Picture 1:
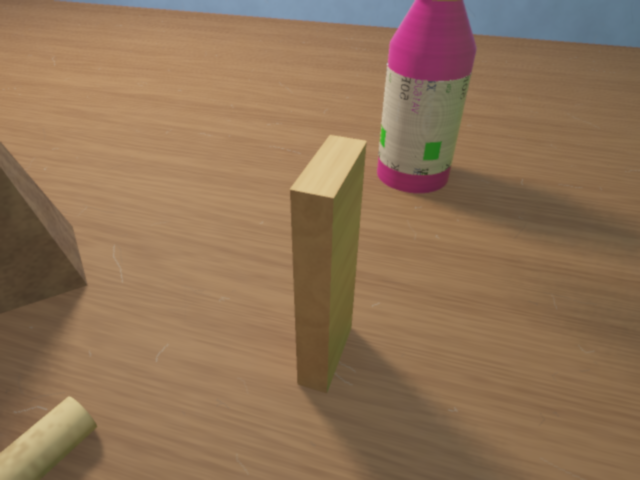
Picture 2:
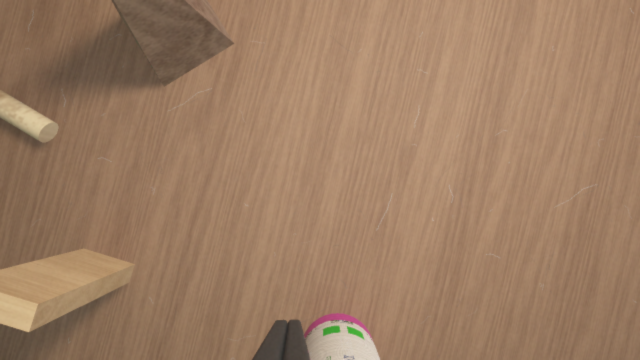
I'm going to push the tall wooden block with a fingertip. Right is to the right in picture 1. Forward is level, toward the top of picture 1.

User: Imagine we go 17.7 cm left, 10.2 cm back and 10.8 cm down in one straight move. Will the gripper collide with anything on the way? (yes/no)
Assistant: yes
